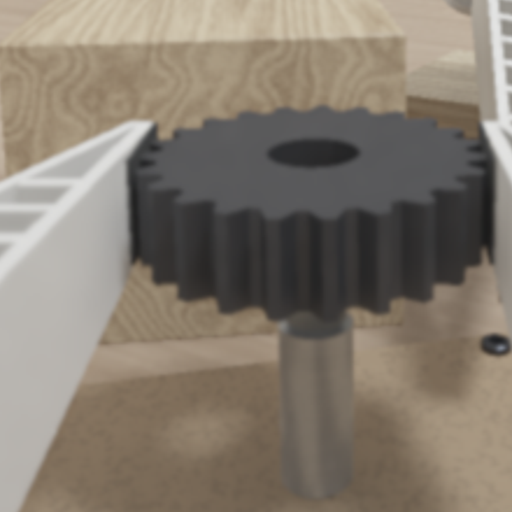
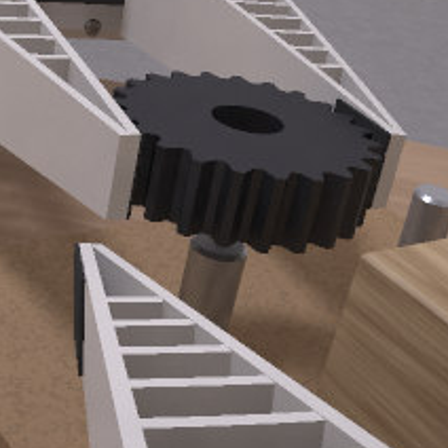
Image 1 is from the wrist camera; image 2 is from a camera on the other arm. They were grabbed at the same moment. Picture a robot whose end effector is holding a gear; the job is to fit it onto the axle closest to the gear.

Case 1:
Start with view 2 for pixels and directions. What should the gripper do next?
It's lined up and straight, so push it straight on.
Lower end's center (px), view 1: (314, 239)
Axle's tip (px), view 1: (315, 315)
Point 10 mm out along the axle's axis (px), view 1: (314, 246)
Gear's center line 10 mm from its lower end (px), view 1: (313, 168)
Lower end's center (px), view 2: (233, 185)
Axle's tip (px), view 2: (220, 242)
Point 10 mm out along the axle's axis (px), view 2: (231, 191)
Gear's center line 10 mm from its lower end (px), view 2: (245, 131)
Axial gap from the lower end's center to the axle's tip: 11.0 mm
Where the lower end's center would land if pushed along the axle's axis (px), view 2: (220, 242)
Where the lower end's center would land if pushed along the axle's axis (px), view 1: (315, 315)
